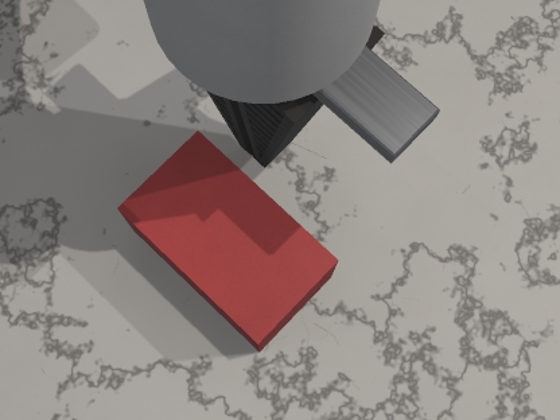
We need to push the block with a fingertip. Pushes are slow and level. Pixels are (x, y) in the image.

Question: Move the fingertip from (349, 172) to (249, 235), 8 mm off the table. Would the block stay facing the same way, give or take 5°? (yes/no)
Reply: yes
